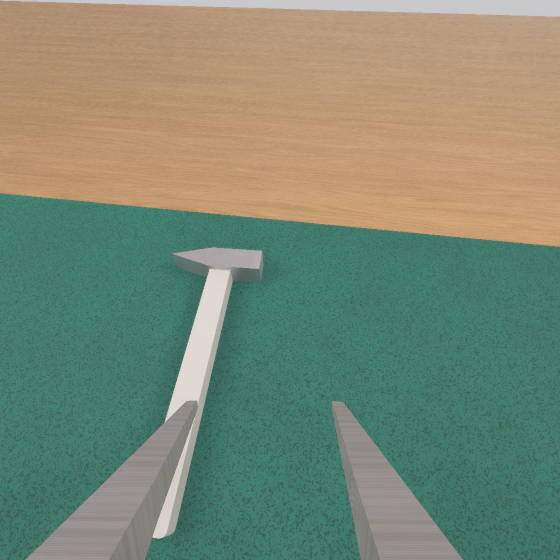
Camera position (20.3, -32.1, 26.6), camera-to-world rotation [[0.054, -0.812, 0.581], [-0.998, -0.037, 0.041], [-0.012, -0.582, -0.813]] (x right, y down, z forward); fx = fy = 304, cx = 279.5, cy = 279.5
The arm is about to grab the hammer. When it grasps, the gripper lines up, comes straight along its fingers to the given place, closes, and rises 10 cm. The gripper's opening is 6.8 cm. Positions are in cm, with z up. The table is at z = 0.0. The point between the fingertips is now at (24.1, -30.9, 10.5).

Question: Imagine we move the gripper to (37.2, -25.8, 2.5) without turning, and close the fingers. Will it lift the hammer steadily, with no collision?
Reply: No.

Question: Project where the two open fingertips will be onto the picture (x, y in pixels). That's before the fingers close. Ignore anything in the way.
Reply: (193, 280) and (262, 280)

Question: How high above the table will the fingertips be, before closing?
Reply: 2.5 cm

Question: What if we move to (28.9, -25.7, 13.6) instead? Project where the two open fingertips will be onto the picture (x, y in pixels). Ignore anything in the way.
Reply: (104, 286) and (234, 286)

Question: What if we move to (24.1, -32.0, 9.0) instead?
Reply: (224, 411) and (349, 412)

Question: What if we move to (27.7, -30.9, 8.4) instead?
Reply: (217, 351) and (325, 351)

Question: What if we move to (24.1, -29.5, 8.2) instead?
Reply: (182, 412) and (301, 413)
